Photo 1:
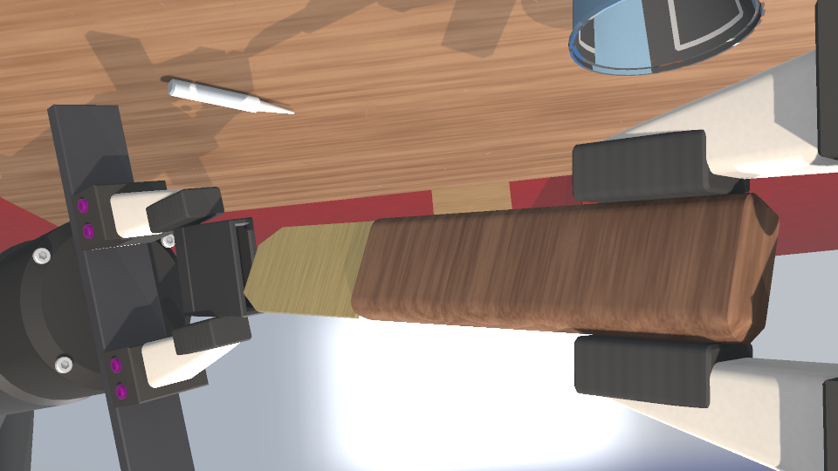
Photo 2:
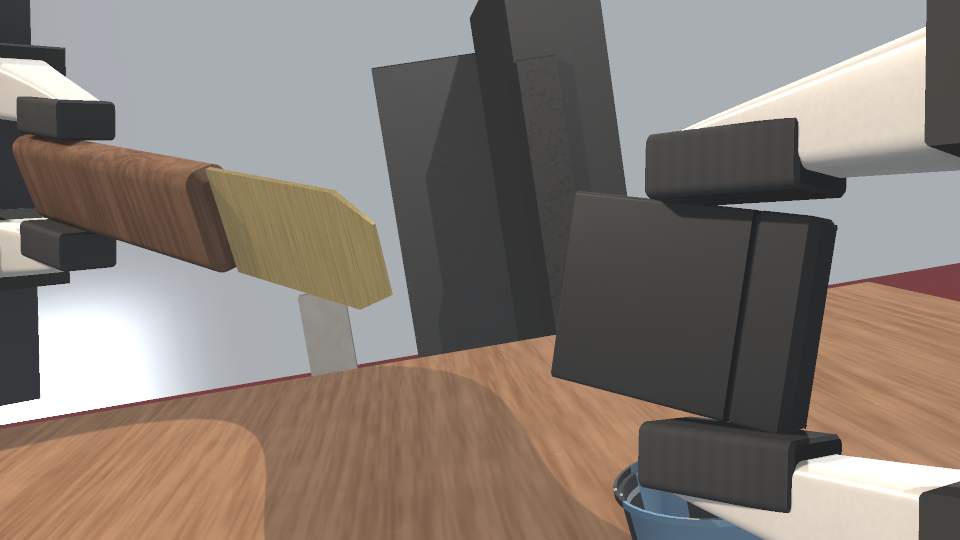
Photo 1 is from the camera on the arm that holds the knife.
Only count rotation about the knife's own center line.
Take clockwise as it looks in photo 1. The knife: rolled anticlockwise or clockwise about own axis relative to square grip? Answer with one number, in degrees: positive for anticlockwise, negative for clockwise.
-20.2

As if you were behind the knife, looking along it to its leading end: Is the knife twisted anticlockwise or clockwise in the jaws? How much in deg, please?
20.2° clockwise

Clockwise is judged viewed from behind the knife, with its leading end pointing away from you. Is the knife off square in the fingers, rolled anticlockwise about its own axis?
no

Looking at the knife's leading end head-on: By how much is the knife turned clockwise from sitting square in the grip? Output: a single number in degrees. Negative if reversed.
-20.2
